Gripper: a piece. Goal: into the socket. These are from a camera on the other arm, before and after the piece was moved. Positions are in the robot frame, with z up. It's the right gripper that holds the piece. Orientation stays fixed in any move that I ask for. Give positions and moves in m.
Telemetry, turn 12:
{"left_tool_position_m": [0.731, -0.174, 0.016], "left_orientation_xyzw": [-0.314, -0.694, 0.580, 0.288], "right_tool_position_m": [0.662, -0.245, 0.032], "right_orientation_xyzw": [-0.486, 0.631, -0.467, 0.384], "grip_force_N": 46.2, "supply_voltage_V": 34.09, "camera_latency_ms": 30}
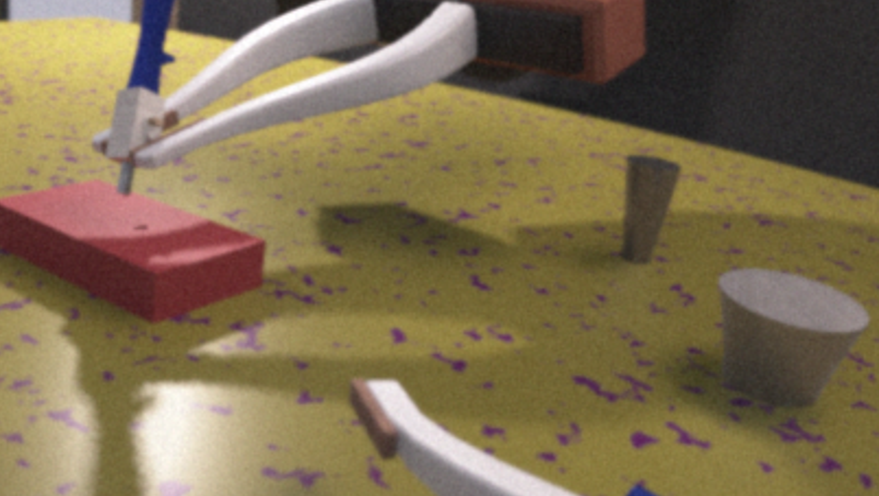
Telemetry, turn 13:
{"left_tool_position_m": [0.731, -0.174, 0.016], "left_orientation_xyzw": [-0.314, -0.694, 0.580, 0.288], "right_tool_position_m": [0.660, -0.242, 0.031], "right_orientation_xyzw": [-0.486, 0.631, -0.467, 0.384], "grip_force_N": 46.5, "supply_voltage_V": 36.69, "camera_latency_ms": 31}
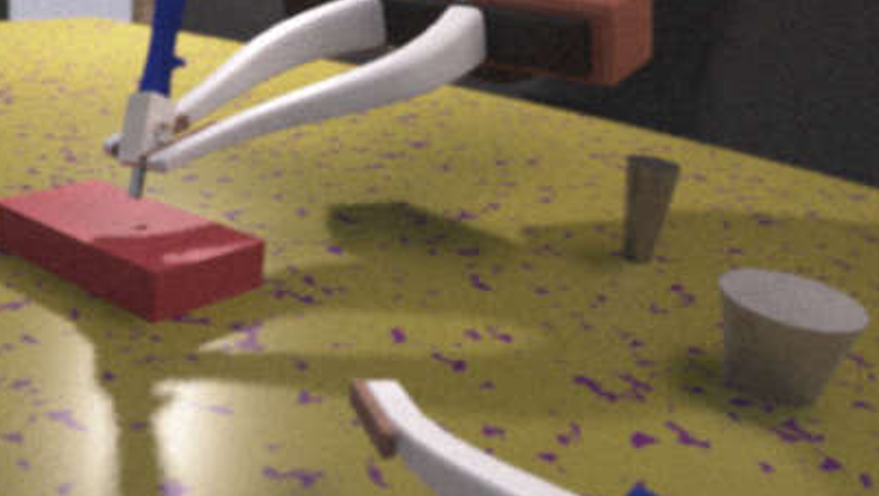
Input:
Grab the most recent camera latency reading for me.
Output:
31 ms

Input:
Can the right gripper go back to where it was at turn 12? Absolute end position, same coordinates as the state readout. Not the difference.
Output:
[0.662, -0.245, 0.032]

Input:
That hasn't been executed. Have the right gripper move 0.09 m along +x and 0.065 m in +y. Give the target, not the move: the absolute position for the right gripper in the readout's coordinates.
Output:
[0.750, -0.177, 0.031]
